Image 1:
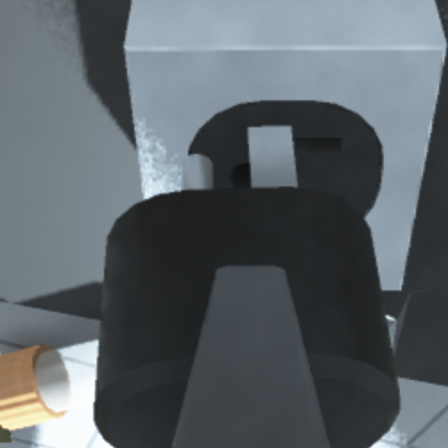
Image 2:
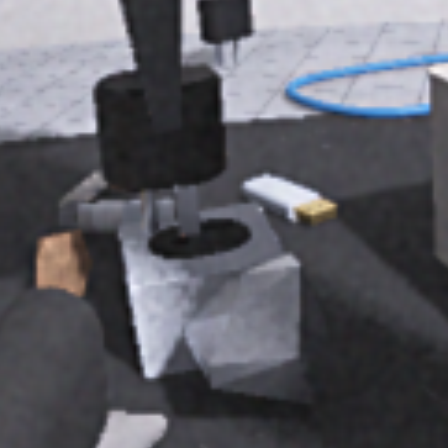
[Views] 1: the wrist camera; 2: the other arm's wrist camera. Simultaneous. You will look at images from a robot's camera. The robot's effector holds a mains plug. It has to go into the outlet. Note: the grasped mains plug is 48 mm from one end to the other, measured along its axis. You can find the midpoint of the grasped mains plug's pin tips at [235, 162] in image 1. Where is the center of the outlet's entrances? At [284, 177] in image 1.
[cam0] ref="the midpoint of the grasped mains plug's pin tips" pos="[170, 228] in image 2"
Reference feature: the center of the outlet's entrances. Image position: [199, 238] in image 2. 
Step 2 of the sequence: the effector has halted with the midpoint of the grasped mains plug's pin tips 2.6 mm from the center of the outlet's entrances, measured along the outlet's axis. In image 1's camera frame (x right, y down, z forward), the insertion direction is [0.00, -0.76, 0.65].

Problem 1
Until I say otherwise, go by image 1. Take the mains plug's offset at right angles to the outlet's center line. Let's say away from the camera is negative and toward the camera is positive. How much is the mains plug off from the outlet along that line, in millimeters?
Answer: +5.1 mm
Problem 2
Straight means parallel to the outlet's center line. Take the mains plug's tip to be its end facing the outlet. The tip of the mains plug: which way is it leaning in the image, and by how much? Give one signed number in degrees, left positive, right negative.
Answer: 2°
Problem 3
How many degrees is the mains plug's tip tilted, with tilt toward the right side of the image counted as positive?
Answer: -2°
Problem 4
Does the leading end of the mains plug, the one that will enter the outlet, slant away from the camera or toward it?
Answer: toward
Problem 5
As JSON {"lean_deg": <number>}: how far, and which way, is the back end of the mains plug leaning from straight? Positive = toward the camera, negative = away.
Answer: {"lean_deg": -3}
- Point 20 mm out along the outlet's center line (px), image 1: [288, 265]
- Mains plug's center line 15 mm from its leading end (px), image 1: [238, 233]
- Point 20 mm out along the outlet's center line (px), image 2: [190, 175]
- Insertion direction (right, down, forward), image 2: [0.09, 0.89, 0.45]
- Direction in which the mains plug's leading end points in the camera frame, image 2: [0.04, 0.87, 0.49]
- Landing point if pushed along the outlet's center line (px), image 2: [171, 236]
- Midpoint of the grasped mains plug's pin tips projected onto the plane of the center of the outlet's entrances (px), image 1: [235, 152]
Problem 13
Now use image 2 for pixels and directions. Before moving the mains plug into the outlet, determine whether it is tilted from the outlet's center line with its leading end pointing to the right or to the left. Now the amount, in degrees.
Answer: Left, 3 degrees
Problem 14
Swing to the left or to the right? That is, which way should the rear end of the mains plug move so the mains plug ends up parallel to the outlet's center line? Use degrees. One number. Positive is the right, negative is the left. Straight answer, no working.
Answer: -3
